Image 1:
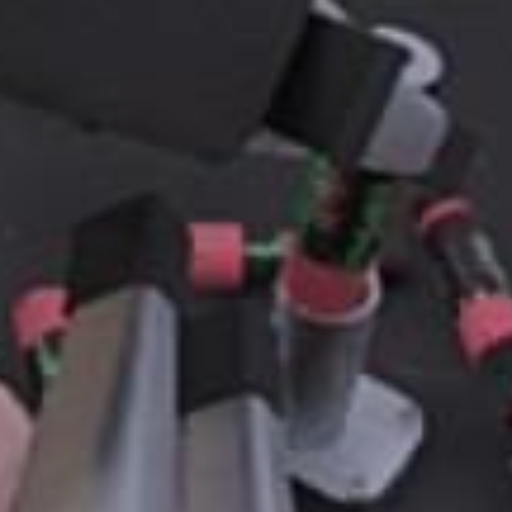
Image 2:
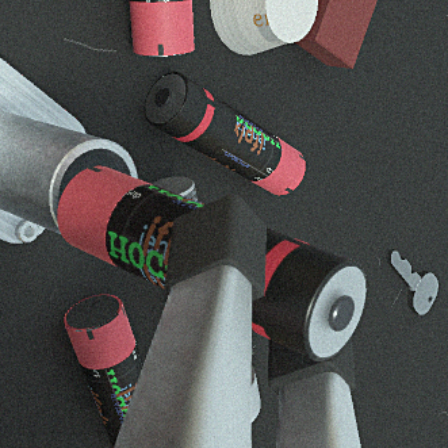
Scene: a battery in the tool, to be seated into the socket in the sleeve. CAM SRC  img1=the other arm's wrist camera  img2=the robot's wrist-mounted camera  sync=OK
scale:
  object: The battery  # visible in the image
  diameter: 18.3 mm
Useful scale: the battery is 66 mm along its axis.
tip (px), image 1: x=320, y=285
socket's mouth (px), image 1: x=329, y=283
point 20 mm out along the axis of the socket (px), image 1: x=343, y=218
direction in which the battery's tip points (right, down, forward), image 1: [-0.15, 0.68, 0.72]
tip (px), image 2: x=91, y=207
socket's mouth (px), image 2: x=96, y=191
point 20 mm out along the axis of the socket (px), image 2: x=155, y=212
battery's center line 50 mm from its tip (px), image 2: x=271, y=283
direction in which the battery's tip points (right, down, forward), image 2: [-0.78, -0.29, 0.55]
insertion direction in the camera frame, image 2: [-0.74, -0.23, 0.63]
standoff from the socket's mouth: 2.0 mm
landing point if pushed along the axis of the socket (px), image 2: x=86, y=205
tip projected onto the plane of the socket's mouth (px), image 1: x=319, y=291

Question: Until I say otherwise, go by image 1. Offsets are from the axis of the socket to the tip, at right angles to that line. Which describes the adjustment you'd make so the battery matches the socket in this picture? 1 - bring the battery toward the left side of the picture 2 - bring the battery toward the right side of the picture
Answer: 2

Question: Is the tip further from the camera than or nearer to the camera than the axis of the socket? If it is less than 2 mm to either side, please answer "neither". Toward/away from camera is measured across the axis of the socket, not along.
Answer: nearer

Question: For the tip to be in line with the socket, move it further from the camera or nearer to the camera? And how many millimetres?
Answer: further, 3.1 mm

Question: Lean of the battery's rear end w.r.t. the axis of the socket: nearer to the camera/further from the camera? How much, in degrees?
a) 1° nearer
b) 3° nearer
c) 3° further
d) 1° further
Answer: b

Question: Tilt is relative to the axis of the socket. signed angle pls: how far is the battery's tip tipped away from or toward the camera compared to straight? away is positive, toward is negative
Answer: +3°
